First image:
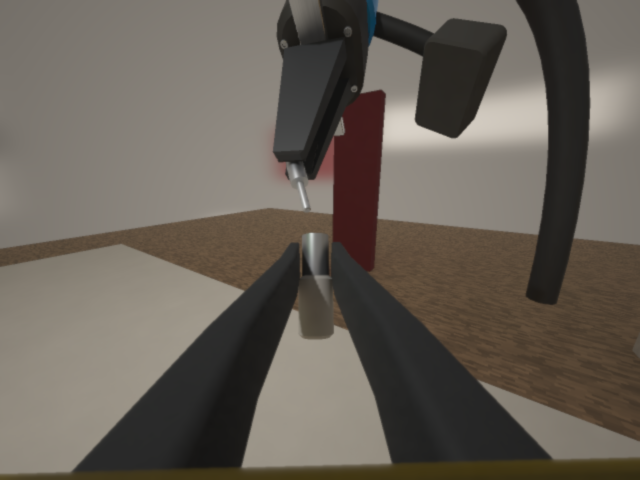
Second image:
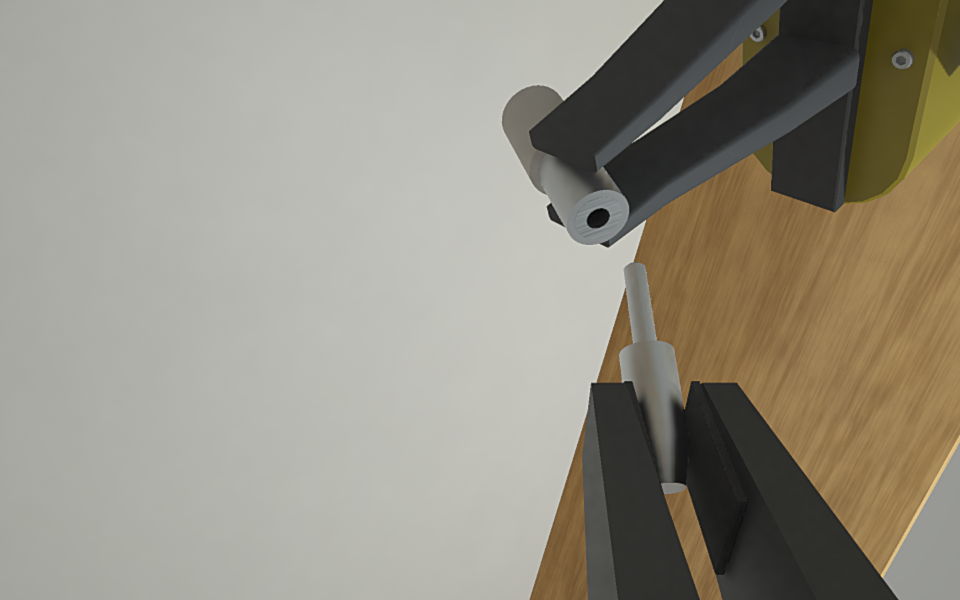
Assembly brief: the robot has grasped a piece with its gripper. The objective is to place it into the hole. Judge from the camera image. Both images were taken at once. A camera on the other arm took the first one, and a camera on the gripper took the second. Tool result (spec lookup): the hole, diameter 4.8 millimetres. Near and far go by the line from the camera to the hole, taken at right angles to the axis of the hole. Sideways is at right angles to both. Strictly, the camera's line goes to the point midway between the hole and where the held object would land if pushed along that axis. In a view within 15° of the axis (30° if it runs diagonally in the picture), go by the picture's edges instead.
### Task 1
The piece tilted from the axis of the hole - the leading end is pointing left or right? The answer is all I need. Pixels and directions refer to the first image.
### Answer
Right
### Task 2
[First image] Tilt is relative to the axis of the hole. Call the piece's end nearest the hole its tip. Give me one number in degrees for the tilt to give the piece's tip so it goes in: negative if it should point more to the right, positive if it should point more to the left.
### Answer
+13°
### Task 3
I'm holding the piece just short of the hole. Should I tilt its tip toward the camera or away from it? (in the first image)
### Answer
Away from the camera.
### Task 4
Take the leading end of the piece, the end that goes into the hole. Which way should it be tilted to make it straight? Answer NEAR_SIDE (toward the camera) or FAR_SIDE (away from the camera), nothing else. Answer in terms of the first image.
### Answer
FAR_SIDE
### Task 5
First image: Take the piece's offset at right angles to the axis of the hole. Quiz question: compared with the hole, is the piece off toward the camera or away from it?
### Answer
Toward it
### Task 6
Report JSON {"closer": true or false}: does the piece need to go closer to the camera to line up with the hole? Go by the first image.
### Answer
{"closer": false}
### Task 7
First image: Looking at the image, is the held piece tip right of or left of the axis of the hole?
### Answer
Left
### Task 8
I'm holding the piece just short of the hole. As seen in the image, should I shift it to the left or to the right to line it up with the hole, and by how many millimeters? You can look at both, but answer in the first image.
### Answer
To the right, 3.8 mm
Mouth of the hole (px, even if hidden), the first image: (315, 235)
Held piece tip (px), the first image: (307, 210)
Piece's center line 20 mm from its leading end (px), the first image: (299, 180)
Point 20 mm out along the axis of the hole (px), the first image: (315, 196)
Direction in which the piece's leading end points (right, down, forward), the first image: [0.24, 0.85, -0.47]
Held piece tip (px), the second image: (634, 266)
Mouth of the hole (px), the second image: (598, 218)
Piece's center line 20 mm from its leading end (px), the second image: (648, 363)
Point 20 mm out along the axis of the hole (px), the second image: (639, 283)
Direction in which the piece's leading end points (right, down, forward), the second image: [0.00, -0.85, 0.53]
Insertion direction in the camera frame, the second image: [-0.23, -0.64, 0.73]
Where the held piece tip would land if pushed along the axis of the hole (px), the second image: (610, 229)
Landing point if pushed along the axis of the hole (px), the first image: (307, 235)
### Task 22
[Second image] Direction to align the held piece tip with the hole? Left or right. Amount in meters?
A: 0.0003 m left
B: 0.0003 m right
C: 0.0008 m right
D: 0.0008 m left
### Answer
D
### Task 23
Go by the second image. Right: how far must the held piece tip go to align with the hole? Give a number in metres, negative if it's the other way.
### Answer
-0.0008
